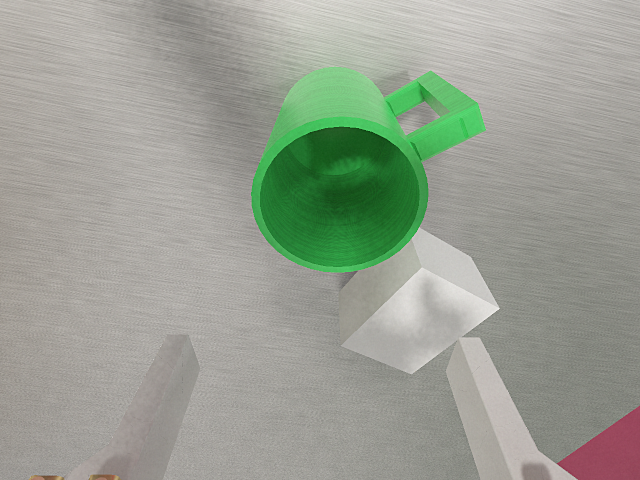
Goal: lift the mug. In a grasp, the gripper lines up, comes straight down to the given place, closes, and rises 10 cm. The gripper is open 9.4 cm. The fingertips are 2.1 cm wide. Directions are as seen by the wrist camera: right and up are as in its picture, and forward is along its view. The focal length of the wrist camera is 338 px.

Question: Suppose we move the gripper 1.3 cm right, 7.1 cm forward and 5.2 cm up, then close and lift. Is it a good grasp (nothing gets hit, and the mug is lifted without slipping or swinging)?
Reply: No

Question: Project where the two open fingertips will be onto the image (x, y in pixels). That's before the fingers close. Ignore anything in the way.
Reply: (262, 222) and (426, 223)

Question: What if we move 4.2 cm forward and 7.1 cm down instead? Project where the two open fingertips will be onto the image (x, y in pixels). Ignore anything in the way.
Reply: (226, 469) and (418, 471)

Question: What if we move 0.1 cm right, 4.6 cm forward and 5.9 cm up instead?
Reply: (231, 206) and (418, 207)

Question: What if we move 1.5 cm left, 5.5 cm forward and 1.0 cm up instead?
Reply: (204, 299) and (381, 300)

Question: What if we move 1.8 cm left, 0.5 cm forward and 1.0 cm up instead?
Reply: (153, 321) and (400, 324)

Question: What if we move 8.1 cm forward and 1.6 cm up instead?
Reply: (243, 281) and (398, 283)

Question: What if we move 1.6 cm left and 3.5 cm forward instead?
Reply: (188, 328) and (388, 330)

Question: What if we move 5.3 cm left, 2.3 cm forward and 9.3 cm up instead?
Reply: (92, 120) and (308, 121)
